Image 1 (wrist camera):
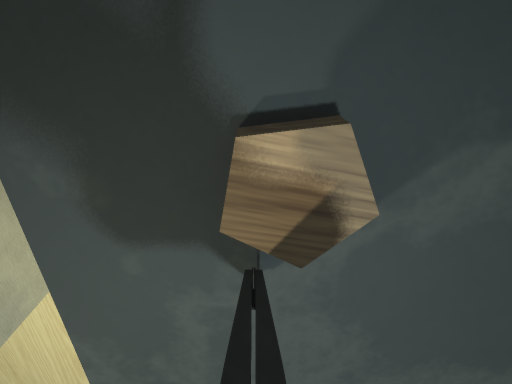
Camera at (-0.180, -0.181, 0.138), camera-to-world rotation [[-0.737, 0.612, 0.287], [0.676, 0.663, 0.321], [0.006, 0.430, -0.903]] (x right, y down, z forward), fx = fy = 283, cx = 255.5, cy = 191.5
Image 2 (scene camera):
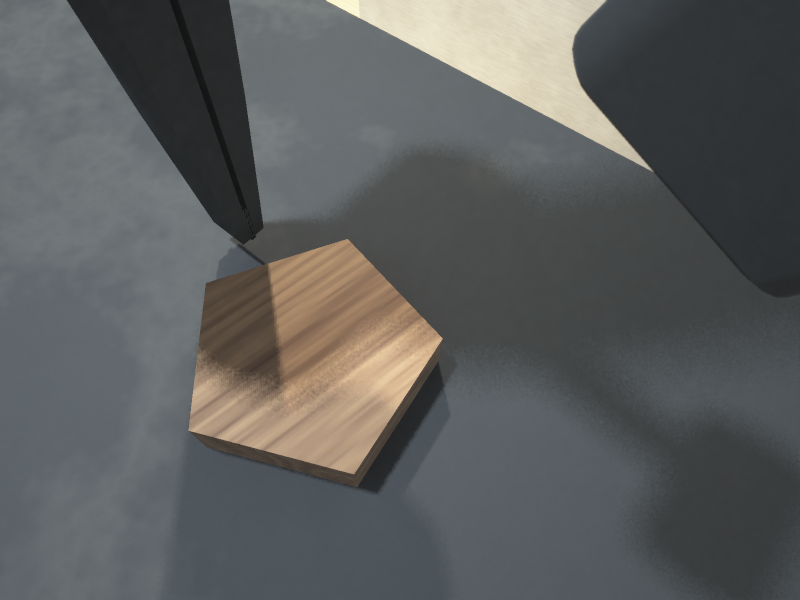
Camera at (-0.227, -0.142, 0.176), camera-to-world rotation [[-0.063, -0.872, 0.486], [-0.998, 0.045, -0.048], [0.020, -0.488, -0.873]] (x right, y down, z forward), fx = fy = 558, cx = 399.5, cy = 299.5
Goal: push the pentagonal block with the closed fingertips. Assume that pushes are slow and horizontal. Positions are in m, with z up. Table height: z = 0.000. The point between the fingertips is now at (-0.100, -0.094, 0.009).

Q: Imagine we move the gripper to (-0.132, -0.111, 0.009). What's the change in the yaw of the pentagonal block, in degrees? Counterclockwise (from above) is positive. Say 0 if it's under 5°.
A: 0
